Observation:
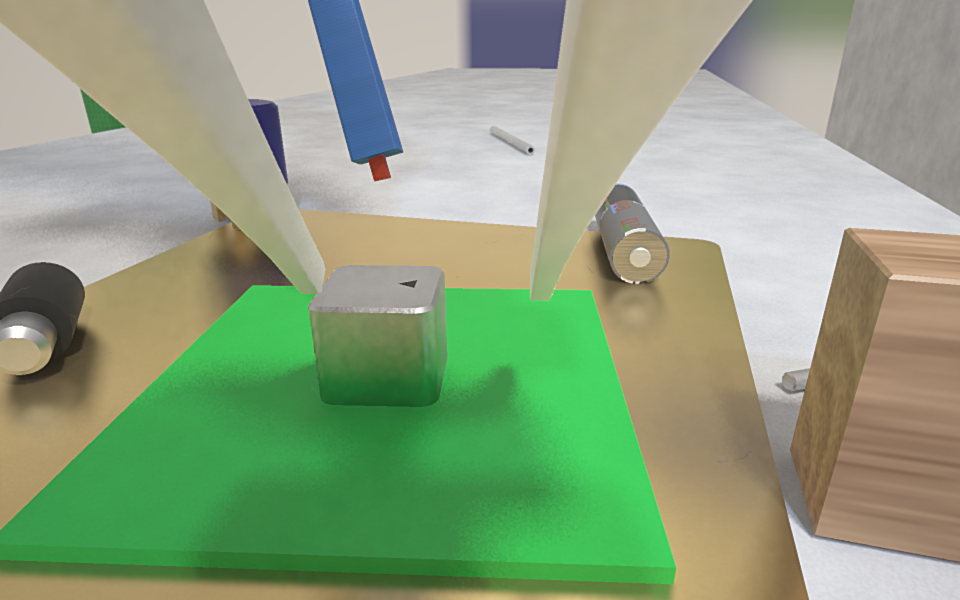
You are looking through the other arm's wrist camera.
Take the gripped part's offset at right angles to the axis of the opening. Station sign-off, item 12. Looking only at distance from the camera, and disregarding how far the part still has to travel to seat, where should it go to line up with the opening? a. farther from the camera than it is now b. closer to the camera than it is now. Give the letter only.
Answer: a
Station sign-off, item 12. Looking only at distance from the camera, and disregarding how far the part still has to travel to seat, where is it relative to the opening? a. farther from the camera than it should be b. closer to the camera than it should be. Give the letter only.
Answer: b
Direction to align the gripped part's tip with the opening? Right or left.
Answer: Right
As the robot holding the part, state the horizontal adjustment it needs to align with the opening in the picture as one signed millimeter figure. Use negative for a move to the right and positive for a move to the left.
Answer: -4.2 mm
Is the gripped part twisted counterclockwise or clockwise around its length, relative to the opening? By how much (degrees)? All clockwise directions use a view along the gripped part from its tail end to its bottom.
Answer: 2° counterclockwise
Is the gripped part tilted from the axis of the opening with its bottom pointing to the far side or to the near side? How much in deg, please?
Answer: 19° to the near side
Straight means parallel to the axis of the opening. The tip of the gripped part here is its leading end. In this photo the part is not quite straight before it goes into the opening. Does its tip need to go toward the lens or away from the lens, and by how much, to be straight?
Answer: Away from the lens, 19°
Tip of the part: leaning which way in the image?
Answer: Right
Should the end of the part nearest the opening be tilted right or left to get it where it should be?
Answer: left
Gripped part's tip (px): (384, 178)
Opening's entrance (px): (409, 283)
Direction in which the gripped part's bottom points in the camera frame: [0.26, 0.96, 0.11]
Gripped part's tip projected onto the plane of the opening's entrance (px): (392, 288)
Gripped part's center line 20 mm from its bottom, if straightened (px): (377, 81)
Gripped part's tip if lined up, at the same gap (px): (403, 176)
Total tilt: 23°
